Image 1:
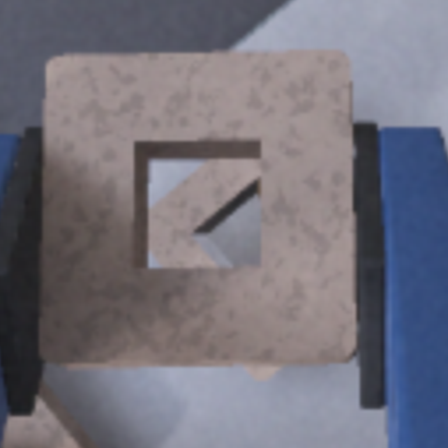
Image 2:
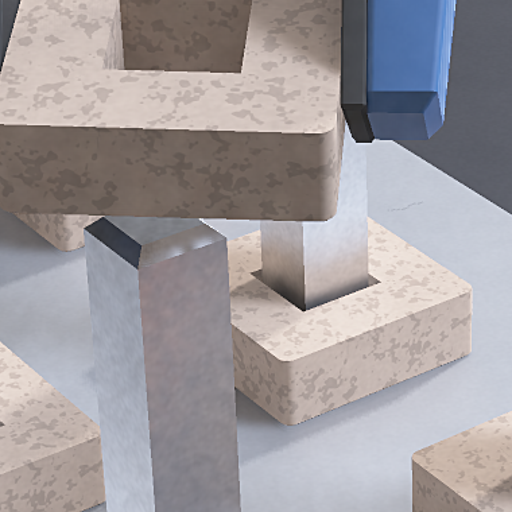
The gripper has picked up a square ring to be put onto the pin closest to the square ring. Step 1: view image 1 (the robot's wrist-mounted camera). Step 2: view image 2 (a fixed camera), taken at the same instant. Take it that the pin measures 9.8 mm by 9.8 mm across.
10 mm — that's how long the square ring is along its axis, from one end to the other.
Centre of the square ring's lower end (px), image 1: [208, 218]
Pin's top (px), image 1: [252, 239]
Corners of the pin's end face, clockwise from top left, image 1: [207, 235], [256, 194], [297, 243], [247, 284]
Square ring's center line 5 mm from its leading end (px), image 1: [203, 210]
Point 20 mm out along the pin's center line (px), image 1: [239, 239]
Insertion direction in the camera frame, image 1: [0.00, 0.08, 1.00]
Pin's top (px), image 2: [153, 219]
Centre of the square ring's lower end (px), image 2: [183, 121]
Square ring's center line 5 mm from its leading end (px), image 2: [181, 76]
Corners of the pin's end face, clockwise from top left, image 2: [103, 216], [165, 195], [205, 223], [141, 245]
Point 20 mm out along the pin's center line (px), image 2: [140, 27]
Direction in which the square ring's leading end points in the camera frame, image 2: [-0.02, 0.77, 0.63]
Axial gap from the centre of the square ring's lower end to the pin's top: 12 mm
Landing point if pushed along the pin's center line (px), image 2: [190, 231]
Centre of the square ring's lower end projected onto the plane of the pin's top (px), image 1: [218, 220]
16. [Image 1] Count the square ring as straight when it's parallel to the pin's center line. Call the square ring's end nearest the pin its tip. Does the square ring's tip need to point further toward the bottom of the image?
No
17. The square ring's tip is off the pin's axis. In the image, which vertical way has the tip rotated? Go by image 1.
Down
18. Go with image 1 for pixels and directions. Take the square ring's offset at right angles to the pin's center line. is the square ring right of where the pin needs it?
no
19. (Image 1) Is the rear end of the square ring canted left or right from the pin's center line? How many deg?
Left, 1.3°
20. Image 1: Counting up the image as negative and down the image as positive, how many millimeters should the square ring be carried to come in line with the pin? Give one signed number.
+2 mm
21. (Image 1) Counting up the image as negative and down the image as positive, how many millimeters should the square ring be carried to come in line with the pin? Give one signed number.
+2 mm
